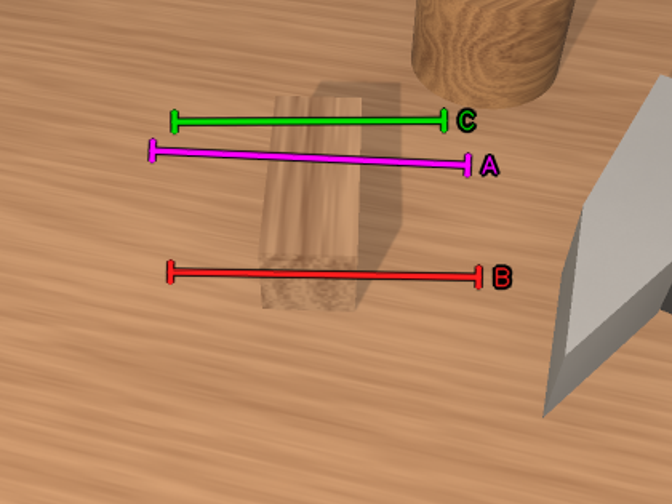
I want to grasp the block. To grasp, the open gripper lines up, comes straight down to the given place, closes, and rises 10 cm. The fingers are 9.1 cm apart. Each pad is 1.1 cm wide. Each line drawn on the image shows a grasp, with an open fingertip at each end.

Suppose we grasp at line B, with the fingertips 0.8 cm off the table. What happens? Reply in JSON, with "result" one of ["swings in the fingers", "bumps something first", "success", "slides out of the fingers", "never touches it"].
{"result": "success"}
